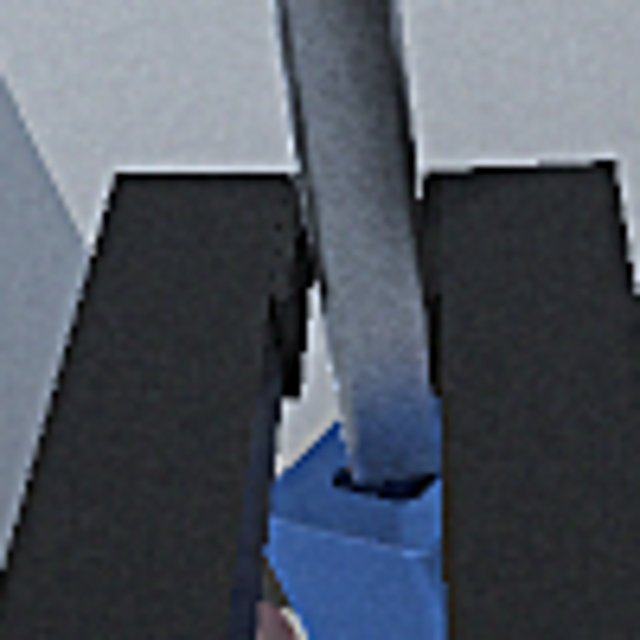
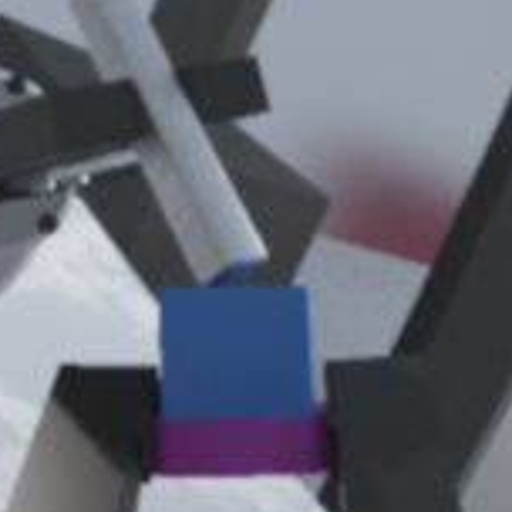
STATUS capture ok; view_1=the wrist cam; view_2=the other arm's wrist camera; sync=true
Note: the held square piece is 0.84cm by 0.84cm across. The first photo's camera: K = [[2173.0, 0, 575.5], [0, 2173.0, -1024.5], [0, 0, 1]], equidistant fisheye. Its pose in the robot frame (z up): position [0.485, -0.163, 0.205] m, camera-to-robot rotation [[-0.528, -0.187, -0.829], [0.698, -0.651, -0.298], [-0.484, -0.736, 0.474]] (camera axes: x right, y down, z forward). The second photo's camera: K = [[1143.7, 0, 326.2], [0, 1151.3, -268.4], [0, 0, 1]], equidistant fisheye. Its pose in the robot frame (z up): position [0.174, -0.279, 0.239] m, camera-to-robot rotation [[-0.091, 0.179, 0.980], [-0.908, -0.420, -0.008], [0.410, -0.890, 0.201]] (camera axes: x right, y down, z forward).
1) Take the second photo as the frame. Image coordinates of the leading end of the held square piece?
(235, 273)
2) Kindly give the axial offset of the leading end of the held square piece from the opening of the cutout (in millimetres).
2.2
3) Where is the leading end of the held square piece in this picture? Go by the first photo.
(394, 441)
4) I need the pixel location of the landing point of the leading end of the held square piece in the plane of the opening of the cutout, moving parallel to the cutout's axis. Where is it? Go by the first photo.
(403, 460)
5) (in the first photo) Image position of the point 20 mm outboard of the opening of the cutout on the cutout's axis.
(324, 285)
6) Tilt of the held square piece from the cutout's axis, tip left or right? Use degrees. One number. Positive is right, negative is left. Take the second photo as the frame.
24
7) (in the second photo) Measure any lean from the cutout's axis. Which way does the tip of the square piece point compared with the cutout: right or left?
Right
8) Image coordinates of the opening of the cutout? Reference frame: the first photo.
(401, 461)
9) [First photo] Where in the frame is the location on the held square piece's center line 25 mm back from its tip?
(371, 286)
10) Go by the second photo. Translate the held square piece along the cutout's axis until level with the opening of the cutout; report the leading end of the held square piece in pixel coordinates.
(235, 288)
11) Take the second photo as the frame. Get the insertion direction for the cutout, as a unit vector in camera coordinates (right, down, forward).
[0.06, 0.88, -0.47]
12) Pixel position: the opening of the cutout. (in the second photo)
(236, 288)
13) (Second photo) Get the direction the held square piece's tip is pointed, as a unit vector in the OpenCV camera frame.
[0.47, 0.68, -0.57]
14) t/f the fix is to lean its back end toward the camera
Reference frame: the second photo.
true
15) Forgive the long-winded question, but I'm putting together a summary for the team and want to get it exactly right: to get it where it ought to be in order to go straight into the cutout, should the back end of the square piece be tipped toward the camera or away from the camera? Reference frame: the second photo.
Toward
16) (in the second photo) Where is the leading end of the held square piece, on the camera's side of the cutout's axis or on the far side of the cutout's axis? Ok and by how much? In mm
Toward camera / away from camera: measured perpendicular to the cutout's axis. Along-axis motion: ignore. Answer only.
0.2 mm to the camera's side
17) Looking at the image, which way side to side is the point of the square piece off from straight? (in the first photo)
Left
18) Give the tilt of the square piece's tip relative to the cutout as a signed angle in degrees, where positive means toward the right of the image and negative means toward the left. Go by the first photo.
-7°
